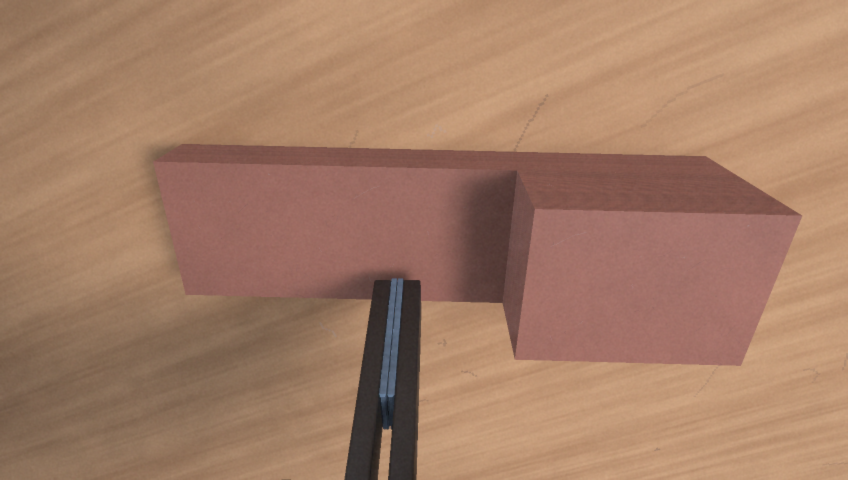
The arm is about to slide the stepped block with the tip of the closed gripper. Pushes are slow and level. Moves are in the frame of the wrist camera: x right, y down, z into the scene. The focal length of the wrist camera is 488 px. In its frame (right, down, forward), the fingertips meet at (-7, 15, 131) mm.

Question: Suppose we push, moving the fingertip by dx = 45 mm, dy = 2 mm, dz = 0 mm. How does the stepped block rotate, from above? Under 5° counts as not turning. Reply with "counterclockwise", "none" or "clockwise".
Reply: counterclockwise
